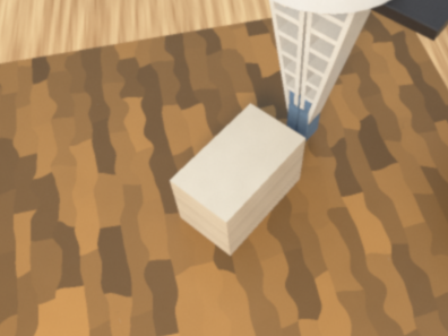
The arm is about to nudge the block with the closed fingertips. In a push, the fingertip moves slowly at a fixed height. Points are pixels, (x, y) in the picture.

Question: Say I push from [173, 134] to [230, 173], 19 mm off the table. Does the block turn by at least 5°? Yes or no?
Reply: No
